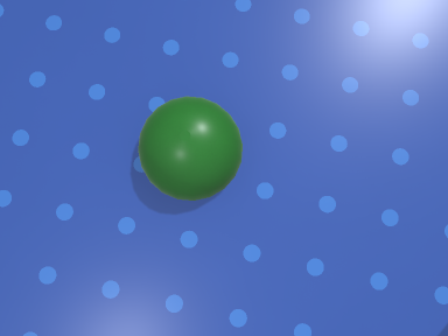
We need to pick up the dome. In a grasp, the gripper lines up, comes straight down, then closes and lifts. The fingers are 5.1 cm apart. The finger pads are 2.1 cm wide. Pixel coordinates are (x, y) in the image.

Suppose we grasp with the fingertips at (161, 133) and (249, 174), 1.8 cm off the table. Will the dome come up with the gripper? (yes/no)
no
